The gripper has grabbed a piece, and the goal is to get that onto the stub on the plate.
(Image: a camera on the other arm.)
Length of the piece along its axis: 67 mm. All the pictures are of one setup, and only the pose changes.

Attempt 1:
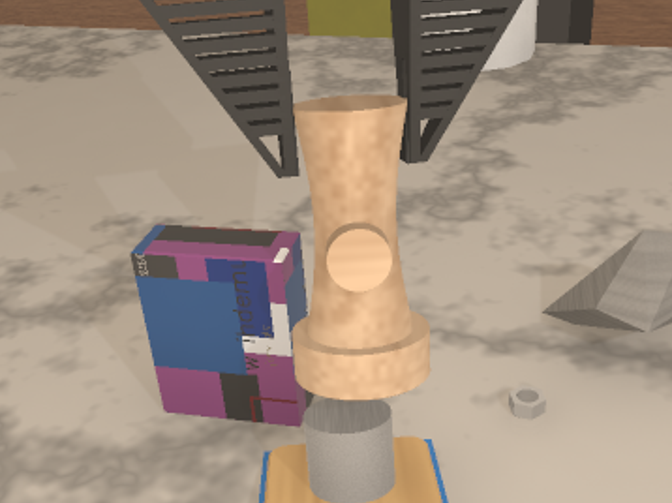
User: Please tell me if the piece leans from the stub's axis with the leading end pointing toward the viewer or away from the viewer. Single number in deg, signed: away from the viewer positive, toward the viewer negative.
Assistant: +0.8
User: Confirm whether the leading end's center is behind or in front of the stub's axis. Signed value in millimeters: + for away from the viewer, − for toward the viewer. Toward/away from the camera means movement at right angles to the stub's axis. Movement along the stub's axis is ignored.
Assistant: +2
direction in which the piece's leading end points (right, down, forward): [0.06, 0.92, 0.39]
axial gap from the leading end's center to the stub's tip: 11 mm

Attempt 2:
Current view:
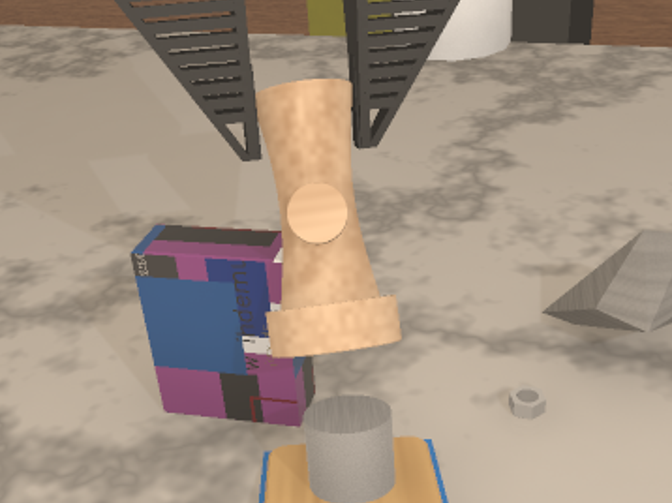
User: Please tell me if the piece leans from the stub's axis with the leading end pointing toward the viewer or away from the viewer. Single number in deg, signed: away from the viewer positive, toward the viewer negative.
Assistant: -18.5
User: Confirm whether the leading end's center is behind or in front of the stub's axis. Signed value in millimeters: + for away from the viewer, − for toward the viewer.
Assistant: +10
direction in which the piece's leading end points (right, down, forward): [0.14, 0.99, 0.06]
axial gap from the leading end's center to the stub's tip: 14 mm

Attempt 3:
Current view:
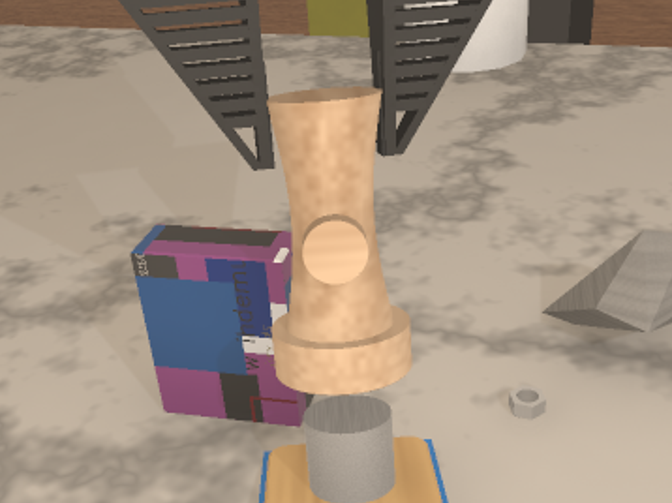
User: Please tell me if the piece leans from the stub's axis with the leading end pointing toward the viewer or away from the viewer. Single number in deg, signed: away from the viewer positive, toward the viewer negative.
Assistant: 0.0
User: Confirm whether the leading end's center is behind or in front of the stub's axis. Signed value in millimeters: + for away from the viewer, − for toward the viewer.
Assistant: 0
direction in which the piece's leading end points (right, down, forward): [0.08, 0.92, 0.37]
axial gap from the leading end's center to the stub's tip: 13 mm

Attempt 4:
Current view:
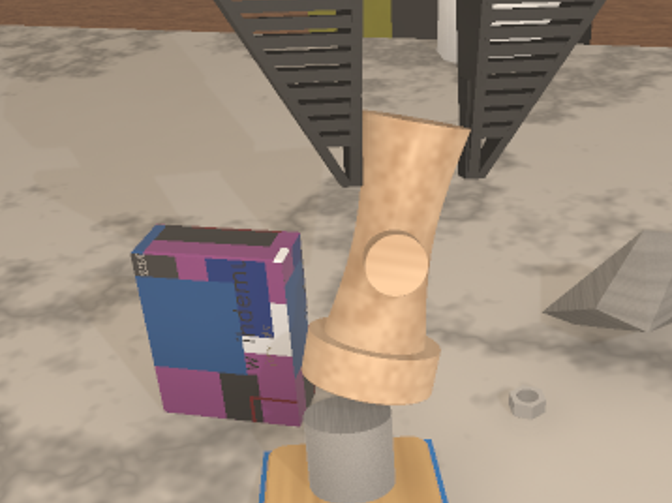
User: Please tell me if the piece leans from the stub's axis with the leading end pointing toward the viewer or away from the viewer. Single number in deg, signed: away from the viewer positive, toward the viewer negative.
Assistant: -4.5
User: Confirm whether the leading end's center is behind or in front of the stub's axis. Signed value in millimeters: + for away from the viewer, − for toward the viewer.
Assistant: +6
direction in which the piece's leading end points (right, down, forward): [-0.16, 0.94, 0.30]
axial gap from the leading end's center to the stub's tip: 6 mm
